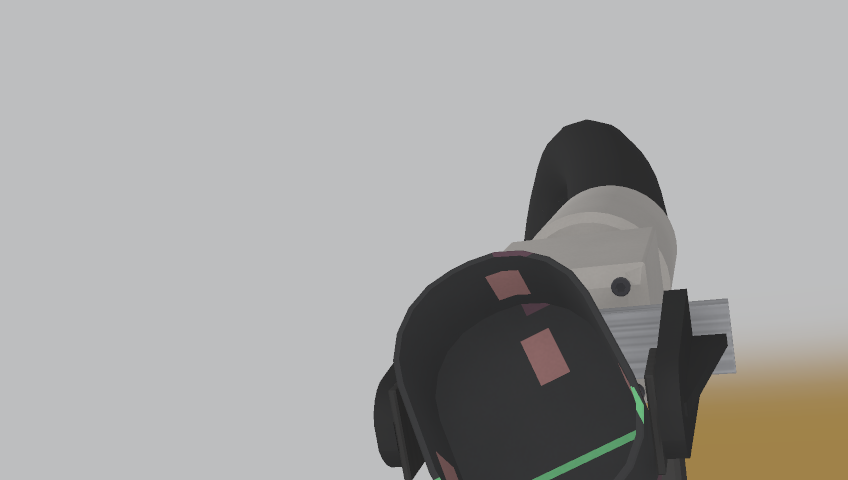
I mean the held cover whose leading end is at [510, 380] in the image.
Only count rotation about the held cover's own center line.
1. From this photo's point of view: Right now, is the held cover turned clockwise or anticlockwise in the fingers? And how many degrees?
24° anticlockwise
